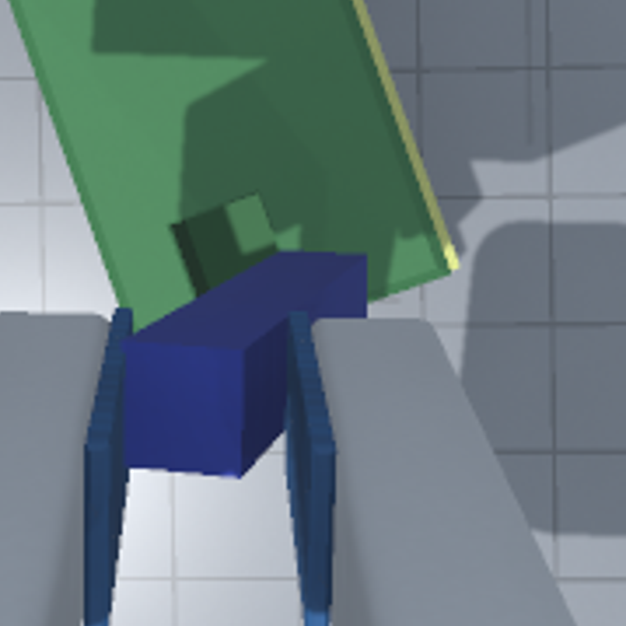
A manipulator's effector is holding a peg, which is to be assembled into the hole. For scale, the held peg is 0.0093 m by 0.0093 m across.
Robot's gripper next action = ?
Tilt the peg's back end 12° to the right, pivoting on its tip. Roll it 21° anticlockwise, as seen from its back end. Shift the peg 10 mm to the left and 3 mm toward the top of the picture. Then push it straight in.
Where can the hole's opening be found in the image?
(230, 253)
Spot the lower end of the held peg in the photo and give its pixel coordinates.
(323, 295)
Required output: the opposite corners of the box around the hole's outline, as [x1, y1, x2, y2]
[170, 193, 290, 313]
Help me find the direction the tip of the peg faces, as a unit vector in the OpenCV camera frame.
[0.28, -0.04, 0.96]
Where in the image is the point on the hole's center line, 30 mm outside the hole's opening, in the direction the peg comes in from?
(215, 289)
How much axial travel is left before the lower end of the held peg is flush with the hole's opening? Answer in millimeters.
Unclear when looking along the axis: roughly 6 to 24 mm. A side view would help.
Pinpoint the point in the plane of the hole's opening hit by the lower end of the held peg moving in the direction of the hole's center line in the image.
(322, 284)
